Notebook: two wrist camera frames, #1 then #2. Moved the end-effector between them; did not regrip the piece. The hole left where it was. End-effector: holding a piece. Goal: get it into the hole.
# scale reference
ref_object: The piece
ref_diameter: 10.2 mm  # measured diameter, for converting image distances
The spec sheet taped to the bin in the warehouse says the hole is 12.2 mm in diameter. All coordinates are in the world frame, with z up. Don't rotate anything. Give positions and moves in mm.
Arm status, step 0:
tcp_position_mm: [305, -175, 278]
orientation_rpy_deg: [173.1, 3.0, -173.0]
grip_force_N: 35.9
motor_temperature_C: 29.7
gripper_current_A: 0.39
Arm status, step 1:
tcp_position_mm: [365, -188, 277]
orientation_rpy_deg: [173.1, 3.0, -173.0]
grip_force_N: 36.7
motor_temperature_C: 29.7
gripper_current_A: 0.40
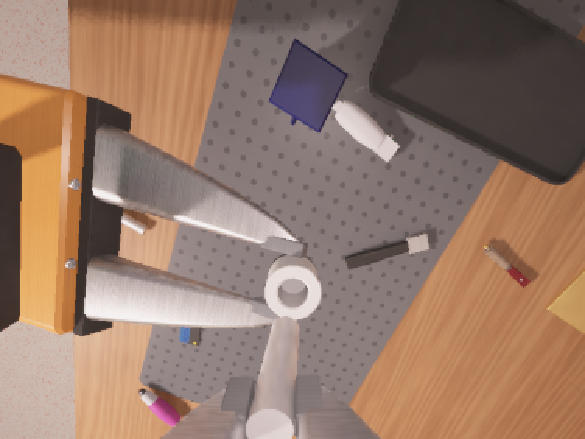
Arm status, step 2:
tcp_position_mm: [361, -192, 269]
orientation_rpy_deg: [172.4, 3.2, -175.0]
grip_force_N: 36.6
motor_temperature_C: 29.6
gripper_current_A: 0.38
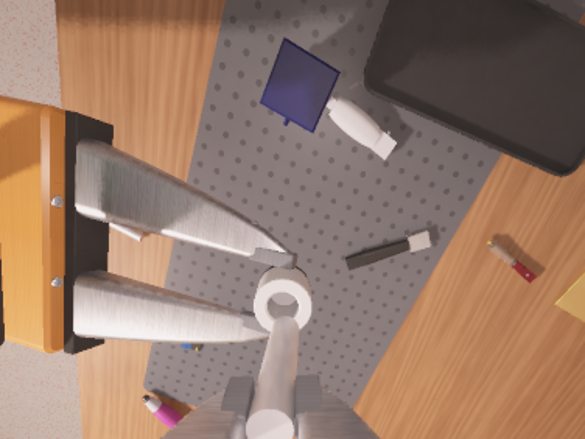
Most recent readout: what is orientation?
[172.4, 3.2, -175.0]
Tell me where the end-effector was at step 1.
[365, -188, 277]
